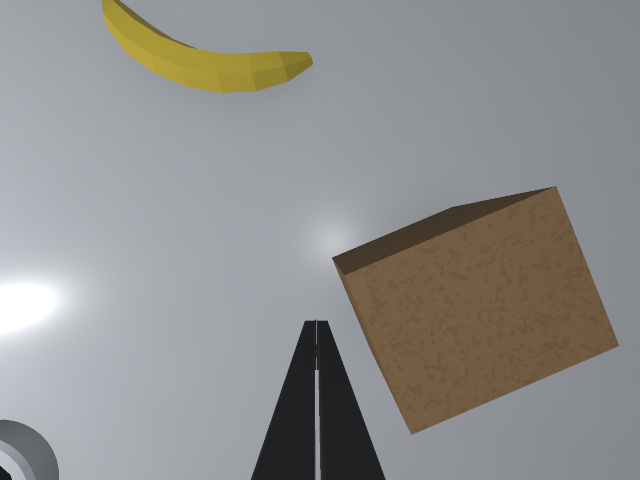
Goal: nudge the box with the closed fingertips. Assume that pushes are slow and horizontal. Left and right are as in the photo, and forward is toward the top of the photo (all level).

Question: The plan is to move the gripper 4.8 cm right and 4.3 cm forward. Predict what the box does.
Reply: It slides, and turns clockwise by about 25° (seen from above).
